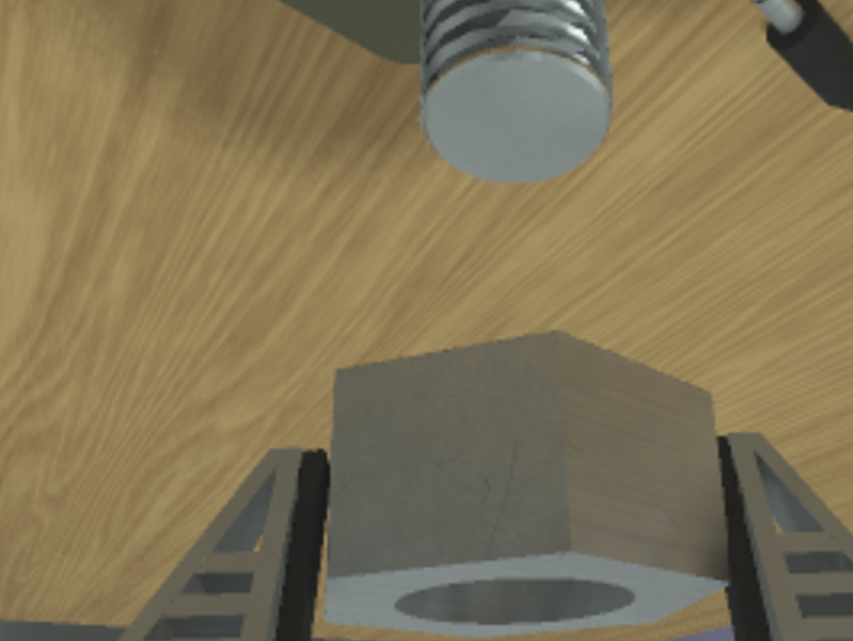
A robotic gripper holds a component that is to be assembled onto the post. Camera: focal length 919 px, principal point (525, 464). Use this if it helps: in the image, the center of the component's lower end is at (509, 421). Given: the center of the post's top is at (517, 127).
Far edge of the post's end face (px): (518, 183)
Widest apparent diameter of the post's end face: 180 px
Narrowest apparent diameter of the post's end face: 123 px
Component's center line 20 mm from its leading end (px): (515, 600)
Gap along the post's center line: 37 mm
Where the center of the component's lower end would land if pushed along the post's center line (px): (500, 146)

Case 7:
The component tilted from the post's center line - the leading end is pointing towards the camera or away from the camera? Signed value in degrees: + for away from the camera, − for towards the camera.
-0.5

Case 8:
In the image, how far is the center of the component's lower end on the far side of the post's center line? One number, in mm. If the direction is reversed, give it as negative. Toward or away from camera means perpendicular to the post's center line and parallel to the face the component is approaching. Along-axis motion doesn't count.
3

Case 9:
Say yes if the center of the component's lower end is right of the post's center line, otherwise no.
No

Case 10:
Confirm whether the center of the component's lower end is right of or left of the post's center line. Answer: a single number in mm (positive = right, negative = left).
-2
